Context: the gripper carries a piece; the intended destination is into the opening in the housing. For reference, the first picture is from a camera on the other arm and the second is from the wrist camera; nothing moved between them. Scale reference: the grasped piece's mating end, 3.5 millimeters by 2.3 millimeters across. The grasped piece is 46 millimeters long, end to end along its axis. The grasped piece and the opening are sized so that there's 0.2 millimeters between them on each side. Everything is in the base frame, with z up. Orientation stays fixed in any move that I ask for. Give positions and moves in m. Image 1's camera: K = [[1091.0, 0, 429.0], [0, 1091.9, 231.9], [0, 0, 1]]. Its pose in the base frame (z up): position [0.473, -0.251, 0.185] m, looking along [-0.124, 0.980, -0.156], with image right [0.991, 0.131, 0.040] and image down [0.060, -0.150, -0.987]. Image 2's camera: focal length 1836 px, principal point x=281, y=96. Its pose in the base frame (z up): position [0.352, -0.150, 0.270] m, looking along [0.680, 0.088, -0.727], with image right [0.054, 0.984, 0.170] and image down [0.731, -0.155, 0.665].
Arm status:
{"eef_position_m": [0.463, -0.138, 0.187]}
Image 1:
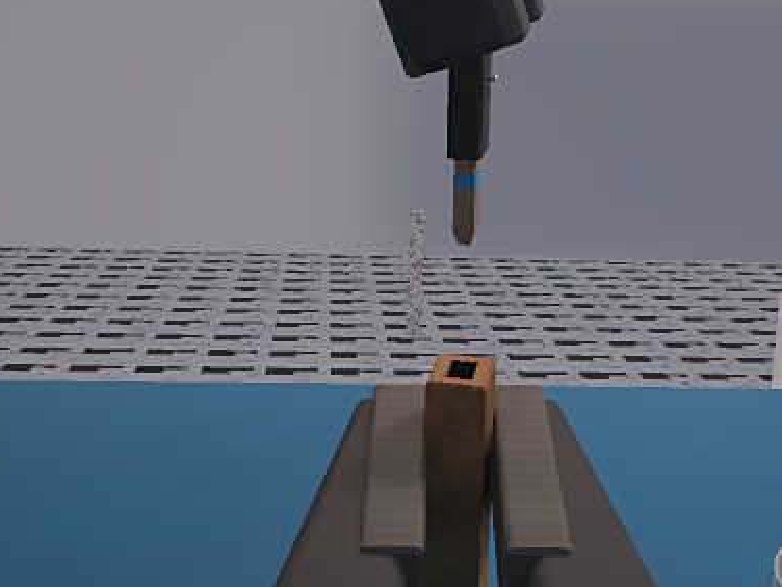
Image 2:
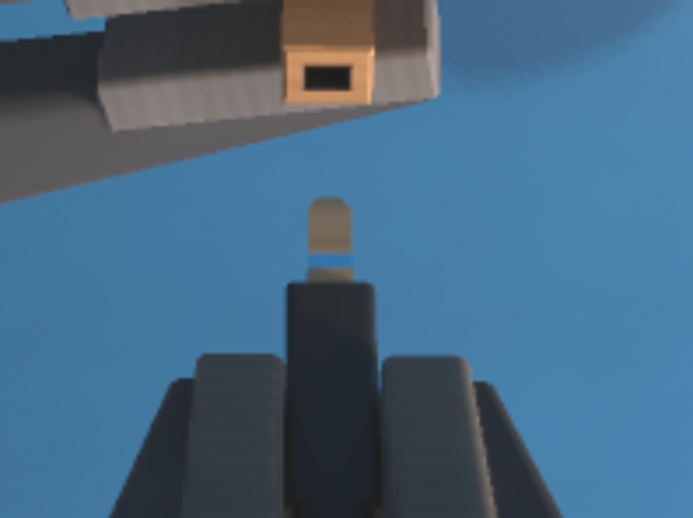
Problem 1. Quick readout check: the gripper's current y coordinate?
-0.138 m

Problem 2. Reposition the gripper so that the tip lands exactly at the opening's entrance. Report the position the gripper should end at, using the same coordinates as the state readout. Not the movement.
[0.463, -0.135, 0.172]
